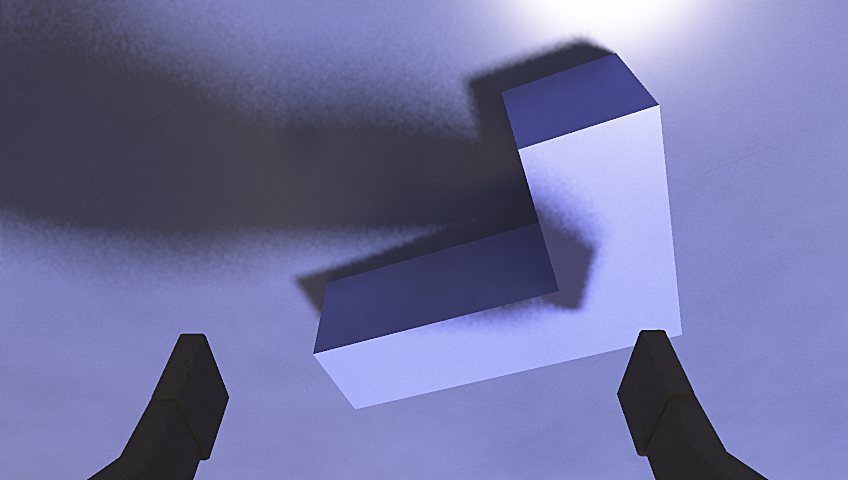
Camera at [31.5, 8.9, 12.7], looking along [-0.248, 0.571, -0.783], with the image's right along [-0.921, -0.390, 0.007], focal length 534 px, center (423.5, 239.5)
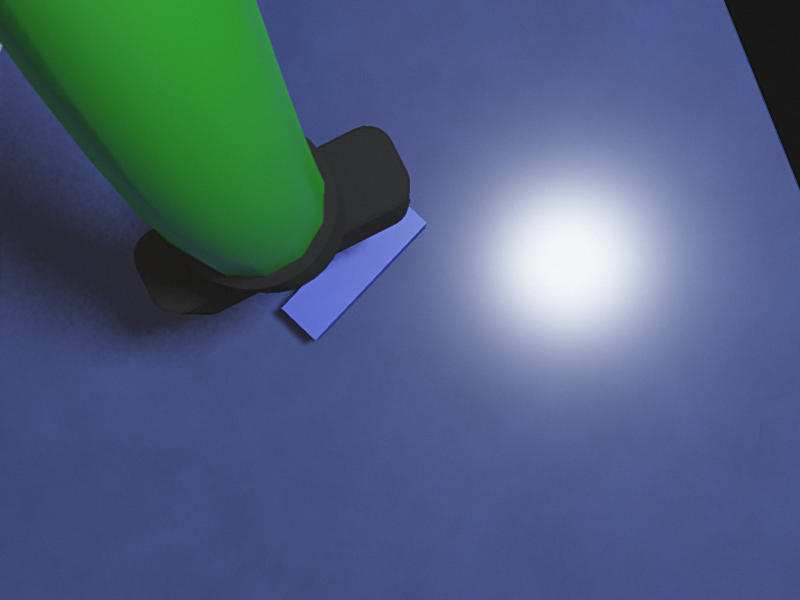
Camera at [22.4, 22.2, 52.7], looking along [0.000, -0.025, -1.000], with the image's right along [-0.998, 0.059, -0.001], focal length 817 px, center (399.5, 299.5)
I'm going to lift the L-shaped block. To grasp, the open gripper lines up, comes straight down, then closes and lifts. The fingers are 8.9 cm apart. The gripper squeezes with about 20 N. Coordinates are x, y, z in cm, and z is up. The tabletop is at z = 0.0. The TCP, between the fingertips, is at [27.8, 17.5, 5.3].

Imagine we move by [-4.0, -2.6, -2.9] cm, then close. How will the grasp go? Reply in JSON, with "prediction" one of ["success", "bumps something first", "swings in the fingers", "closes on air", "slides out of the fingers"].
{"prediction": "success"}

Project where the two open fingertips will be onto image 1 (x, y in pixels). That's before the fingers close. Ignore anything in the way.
[434, 251] and [789, 248]

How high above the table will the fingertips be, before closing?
2.5 cm

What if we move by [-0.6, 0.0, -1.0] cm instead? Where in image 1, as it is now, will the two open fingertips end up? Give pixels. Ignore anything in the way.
[258, 338] and [637, 335]
